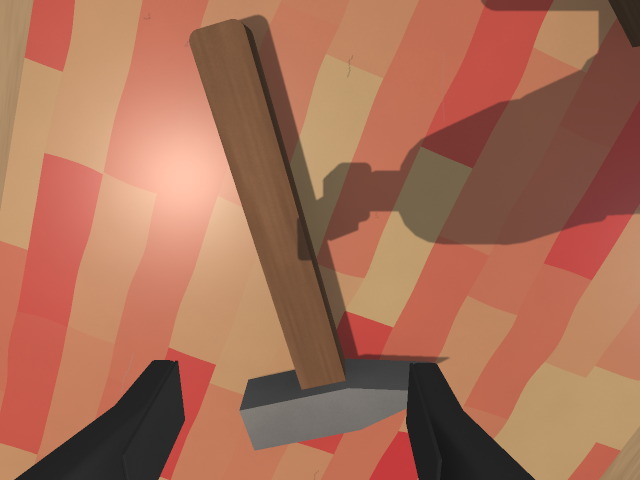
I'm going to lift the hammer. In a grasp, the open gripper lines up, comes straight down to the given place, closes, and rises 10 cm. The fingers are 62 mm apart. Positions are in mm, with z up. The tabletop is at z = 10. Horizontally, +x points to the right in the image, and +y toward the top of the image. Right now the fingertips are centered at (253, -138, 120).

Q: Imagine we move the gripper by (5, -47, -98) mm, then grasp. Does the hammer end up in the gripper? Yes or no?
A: Yes

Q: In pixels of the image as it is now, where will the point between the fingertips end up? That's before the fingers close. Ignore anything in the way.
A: (319, 349)

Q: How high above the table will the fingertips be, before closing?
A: 12 mm

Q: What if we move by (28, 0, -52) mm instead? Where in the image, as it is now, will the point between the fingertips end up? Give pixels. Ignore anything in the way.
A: (377, 307)

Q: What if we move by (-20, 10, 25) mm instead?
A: (193, 424)

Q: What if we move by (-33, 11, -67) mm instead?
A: (225, 263)

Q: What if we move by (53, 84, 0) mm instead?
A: (534, 64)
